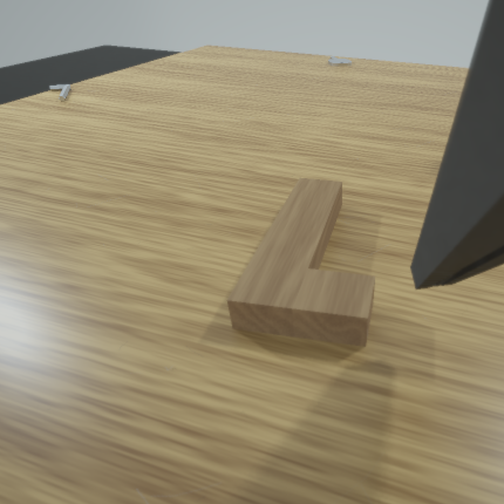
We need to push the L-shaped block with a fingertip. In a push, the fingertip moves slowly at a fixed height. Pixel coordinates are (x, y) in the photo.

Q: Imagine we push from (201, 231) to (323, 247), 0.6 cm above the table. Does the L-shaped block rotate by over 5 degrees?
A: Yes.
